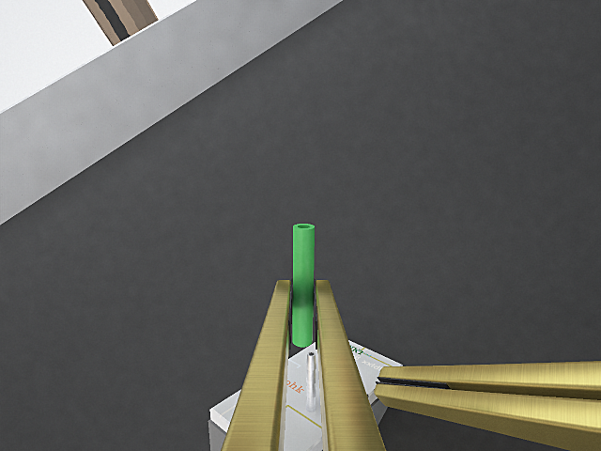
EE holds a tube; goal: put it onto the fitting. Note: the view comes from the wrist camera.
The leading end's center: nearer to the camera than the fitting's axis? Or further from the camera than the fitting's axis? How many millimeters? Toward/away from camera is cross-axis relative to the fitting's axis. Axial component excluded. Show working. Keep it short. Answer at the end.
Leading end at [302, 341], fitting at [311, 354]
Gap along the axis ≈ 5.7 mm
Pushed straight on, it lands at [302, 353]
Its miss has a component of 0.9 px further from the camera
Scale that way ≈ 1.31 px/mm
Offset = 0.9 / 1.31 = 0.7 mm
So: Further, 0.7 mm
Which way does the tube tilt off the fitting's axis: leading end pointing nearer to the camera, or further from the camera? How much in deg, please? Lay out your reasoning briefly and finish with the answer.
If it were straight, the tube would be seen about 58° from end-on
It's seen about 58° from end-on
Its rear end leans 58 - 58 = 0°
So: 0°
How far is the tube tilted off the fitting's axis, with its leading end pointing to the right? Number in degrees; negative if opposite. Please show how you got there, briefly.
Leading end at [302, 341]
50 mm back along its center line: [303, 234]
If it were straight, that would be at [302, 234]
The difference has a component of 1.5 px to the right
At about 2.44 px/mm, that's 1.5 / 2.44 = 0.6 mm
Its rear end leans asin(0.6 / 50) = 1° that way, so its leading end points to the left
So: -1
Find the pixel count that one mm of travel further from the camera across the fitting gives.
1.3
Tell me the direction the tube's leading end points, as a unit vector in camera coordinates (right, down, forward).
[-0.01, 0.96, 0.28]
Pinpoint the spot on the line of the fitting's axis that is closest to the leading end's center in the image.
[311, 342]
